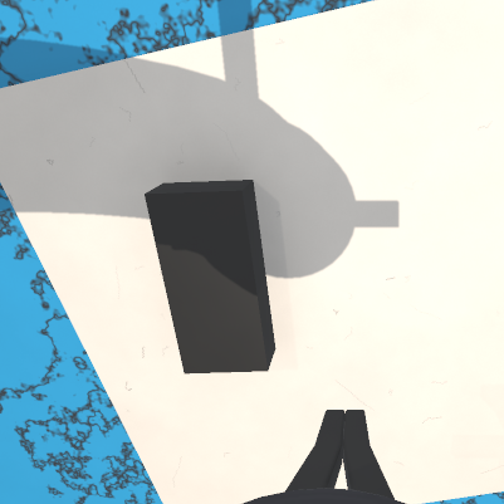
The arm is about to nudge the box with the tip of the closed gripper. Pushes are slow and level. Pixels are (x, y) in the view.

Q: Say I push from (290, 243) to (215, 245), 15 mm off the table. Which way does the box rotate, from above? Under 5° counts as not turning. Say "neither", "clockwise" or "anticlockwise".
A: anticlockwise
